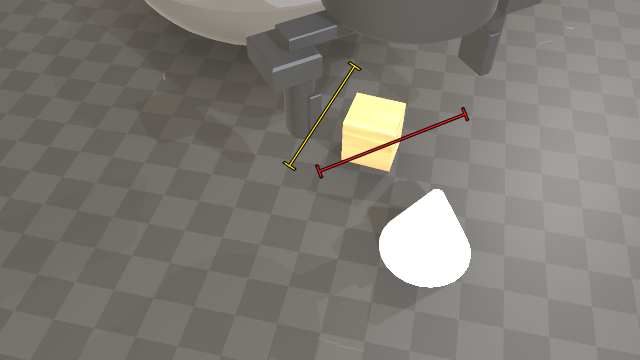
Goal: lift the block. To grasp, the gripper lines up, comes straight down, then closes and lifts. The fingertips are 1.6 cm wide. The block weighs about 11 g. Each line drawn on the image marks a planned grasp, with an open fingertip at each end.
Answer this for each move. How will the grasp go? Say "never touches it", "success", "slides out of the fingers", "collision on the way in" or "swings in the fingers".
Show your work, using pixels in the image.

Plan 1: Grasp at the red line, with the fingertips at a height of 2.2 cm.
Open fingertips: (319, 171) and (465, 114)
Way in: clear.
The fingers overlap it by 0.5 cm from their tips.
They meet a corner or a slope.
That's too steep for friction to hold.
Answer: slides out of the fingers
